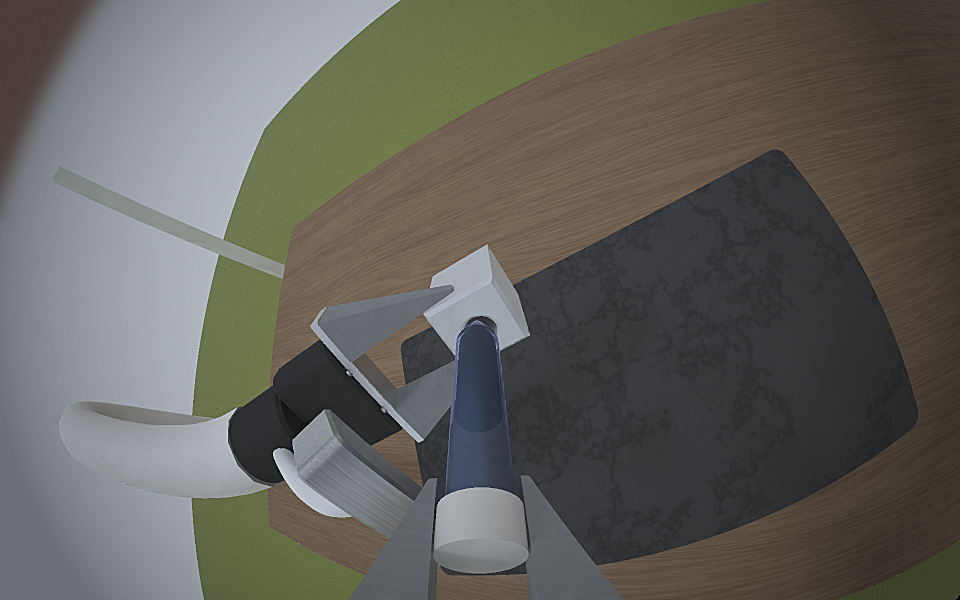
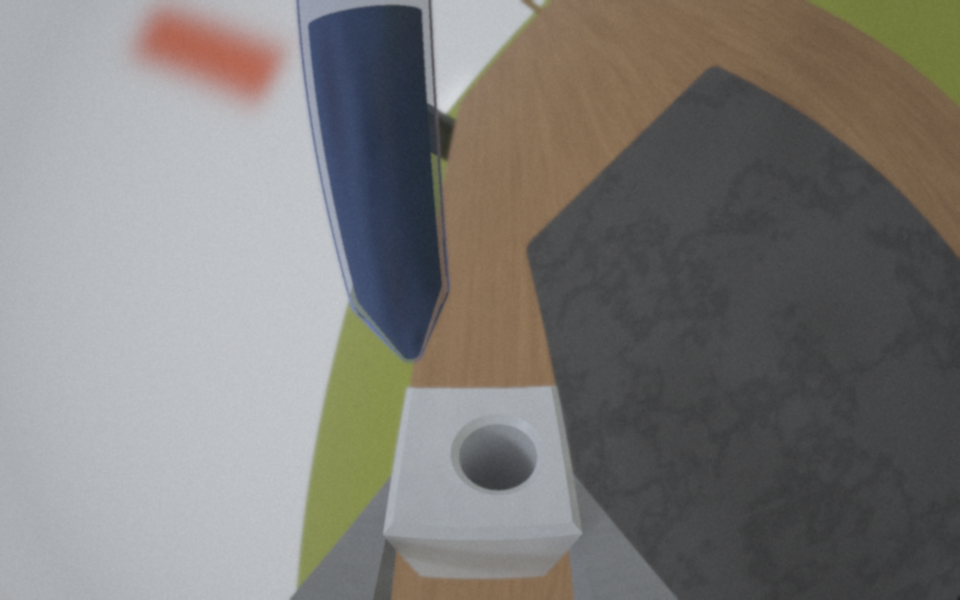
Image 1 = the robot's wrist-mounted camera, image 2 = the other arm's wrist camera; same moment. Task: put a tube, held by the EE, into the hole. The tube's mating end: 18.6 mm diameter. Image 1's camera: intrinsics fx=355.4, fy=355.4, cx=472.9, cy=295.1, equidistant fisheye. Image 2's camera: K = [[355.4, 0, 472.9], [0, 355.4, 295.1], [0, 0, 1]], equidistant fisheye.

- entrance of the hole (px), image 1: [480, 332]
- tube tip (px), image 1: [477, 324]
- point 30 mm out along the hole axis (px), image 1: [482, 363]
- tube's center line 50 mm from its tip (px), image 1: [478, 392]
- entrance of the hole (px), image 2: [498, 452]
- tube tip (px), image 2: [411, 355]
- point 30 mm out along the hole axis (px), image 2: [503, 371]
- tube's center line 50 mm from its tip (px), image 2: [371, 98]
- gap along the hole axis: 26.0 mm
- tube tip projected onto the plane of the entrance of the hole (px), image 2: [426, 424]
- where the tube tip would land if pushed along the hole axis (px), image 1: [476, 301]

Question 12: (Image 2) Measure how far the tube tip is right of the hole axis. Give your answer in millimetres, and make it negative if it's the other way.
-17.5

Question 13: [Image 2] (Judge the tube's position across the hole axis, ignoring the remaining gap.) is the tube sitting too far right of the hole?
no

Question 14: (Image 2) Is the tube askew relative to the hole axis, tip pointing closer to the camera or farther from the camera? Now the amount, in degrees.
0 degrees

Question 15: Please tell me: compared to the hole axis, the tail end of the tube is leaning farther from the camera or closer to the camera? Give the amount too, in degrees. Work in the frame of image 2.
0 degrees

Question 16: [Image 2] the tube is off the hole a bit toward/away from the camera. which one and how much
away, 10.1 mm
